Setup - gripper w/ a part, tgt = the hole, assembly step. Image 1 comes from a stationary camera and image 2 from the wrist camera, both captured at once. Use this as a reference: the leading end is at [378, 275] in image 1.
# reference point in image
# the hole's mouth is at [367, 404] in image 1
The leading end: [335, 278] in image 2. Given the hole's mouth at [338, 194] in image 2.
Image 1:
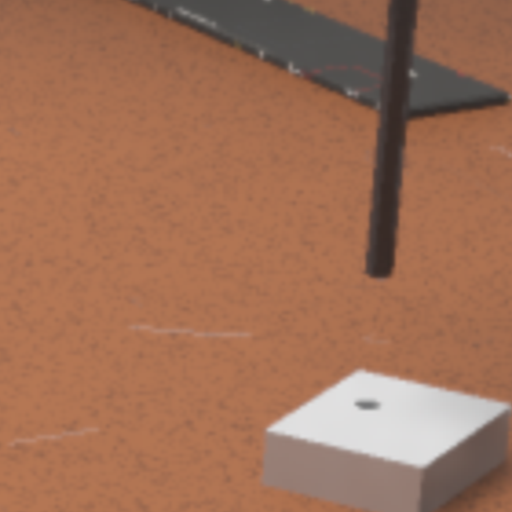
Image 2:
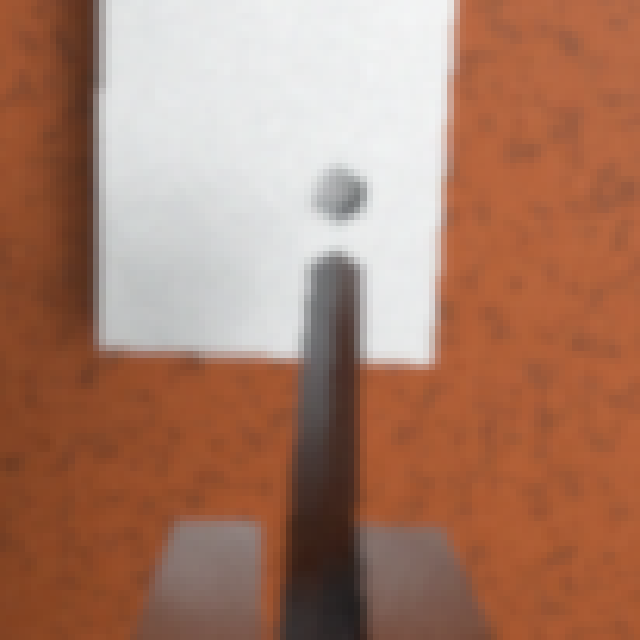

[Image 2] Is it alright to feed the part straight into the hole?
Yes. It's lined up and straight, so guide it straight in.
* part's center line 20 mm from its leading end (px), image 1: [391, 131]
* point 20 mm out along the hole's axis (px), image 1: [380, 264]
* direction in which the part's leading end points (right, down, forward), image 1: [0.00, 0.91, 0.41]
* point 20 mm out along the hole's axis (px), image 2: [333, 286]
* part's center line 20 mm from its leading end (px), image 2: [329, 392]
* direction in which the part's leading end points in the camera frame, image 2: [0.04, -0.42, 0.90]
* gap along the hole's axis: 18 mm
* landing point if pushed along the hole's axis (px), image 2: [340, 194]
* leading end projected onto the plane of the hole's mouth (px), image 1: [367, 404]
